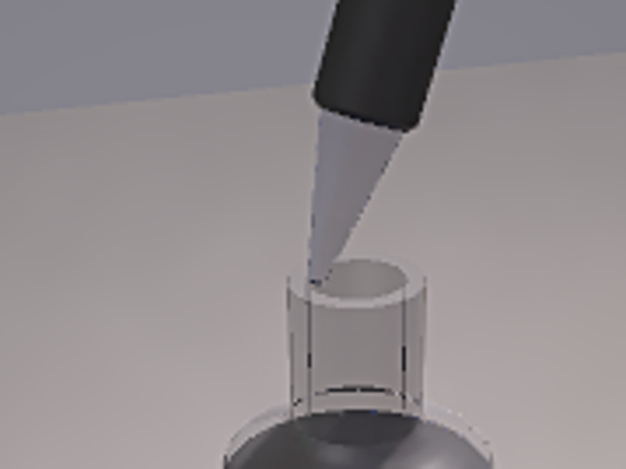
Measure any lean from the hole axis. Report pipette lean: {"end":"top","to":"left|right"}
{"end":"top","to":"right"}
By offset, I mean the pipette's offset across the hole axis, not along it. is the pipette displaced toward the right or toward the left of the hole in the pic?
toward the left
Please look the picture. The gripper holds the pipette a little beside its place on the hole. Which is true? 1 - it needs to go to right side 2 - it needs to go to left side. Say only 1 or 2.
1
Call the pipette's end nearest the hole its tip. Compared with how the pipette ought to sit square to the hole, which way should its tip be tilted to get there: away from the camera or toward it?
Away from the camera
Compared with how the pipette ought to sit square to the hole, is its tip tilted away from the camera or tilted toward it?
Toward it
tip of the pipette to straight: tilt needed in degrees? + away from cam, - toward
+11°
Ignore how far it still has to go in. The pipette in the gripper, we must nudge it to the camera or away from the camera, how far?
Away from the camera, 18 mm.
